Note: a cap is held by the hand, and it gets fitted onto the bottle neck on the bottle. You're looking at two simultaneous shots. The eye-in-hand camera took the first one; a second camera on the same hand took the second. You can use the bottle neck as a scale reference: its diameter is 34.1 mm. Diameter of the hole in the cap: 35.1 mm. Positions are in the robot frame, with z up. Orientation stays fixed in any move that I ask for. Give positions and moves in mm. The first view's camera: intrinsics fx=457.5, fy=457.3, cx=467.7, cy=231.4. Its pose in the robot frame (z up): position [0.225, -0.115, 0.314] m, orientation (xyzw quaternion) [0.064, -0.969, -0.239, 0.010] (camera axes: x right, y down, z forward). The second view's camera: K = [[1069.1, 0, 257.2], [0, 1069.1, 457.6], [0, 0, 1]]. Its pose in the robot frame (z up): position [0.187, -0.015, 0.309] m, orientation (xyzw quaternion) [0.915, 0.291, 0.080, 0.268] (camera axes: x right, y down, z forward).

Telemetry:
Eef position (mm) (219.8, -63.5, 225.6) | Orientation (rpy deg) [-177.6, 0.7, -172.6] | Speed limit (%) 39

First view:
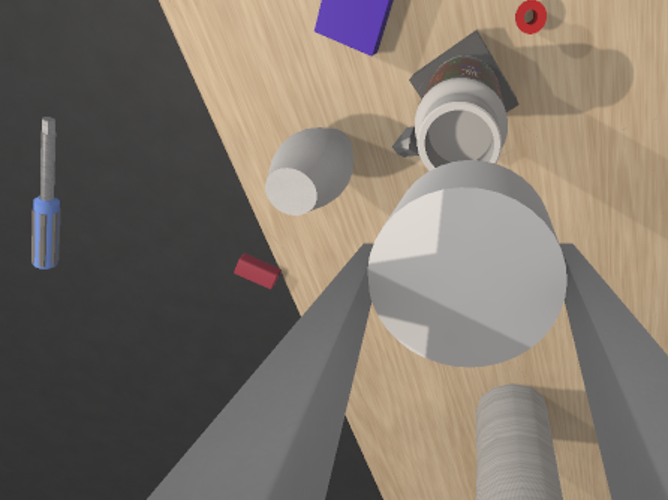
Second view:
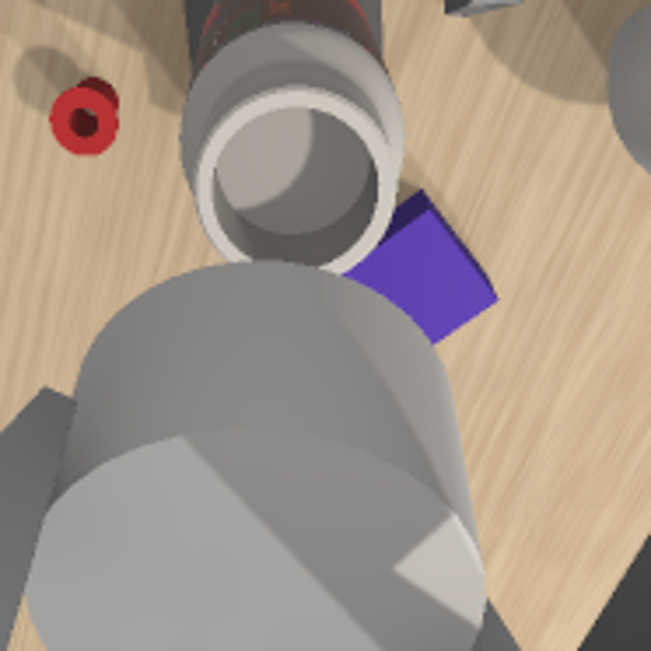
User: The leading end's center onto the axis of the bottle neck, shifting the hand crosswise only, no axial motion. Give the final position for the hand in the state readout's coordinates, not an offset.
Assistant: (225.0, -62.2, 225.6)
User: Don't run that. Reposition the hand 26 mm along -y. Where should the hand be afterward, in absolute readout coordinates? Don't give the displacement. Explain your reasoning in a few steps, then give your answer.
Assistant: Now at (219.8, -63.5, 225.6)
Move by (0.0, -26.0, 0.0)
x: 219.8 + 0.0 = 219.8
y: -63.5 - 26.0 = -89.5
z: 225.6 + 0.0 = 225.6
=> (219.8, -89.5, 225.6)
